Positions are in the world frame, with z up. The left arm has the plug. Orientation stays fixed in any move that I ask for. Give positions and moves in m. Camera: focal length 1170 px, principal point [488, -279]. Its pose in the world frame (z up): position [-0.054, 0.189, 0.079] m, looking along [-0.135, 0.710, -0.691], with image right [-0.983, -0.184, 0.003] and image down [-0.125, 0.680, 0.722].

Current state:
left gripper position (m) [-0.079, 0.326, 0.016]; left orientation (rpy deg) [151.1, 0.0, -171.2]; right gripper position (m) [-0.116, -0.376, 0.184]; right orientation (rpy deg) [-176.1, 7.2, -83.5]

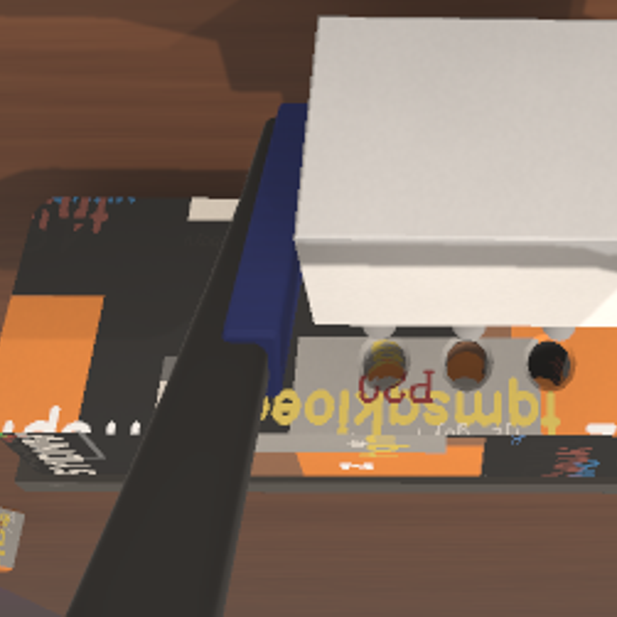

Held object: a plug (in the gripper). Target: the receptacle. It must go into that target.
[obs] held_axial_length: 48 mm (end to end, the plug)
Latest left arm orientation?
[151.1, 0.0, -171.2]
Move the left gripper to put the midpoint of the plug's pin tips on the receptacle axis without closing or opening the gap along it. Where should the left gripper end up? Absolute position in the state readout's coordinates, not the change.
[-0.079, 0.326, 0.016]
